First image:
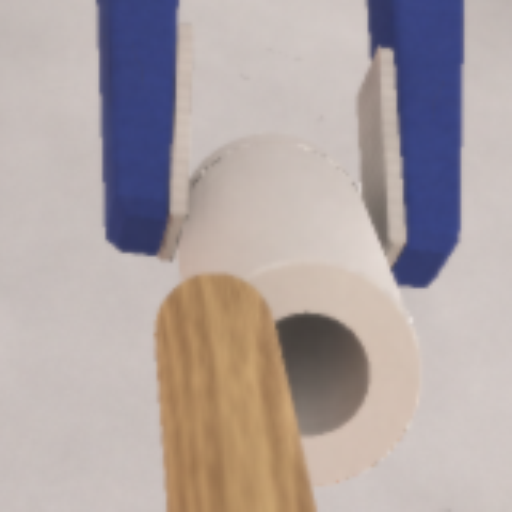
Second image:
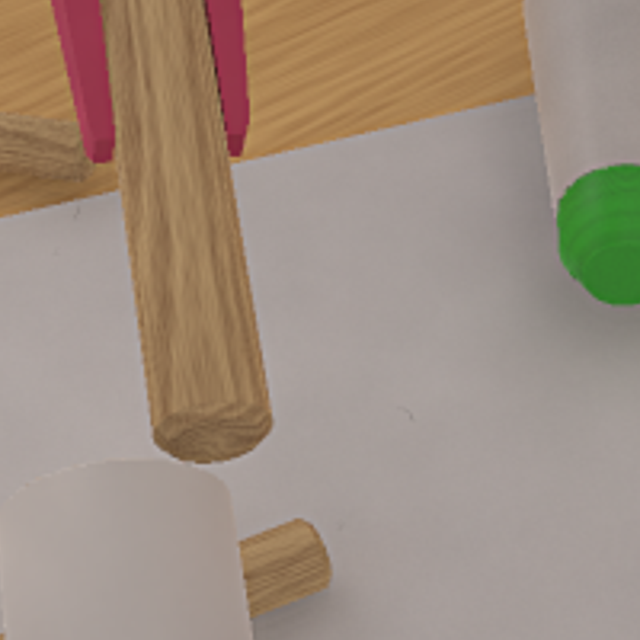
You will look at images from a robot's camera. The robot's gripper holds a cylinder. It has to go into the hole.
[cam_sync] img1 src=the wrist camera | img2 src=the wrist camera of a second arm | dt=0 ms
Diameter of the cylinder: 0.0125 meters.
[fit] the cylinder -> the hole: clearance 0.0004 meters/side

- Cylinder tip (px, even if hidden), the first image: (213, 326)
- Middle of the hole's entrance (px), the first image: (307, 374)
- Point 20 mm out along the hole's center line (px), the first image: (338, 494)
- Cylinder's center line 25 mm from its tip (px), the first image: (236, 477)
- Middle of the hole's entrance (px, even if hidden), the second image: (113, 511)
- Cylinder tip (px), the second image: (214, 441)
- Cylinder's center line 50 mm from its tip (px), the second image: (157, 58)
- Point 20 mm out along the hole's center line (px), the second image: (94, 346)
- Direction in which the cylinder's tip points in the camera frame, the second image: [0.11, 0.87, -0.48]
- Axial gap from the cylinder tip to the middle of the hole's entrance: 3.8 mm
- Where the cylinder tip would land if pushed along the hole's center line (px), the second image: (219, 473)
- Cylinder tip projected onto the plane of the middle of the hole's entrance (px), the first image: (210, 307)
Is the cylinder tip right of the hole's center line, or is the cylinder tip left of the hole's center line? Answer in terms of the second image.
Right
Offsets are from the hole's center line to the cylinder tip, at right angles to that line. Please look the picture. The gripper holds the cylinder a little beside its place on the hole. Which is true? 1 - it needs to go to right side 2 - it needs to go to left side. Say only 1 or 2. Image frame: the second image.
2
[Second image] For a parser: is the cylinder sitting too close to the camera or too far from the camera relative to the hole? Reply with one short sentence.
It is too close to the camera.
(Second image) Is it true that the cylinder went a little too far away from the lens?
No
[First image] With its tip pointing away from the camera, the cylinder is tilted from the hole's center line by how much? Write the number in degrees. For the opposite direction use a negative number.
0
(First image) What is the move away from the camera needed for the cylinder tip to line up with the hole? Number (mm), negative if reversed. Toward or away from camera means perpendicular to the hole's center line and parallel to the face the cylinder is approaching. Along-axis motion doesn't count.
9.1
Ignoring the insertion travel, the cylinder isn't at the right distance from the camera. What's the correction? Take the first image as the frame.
Move it farther from the camera.
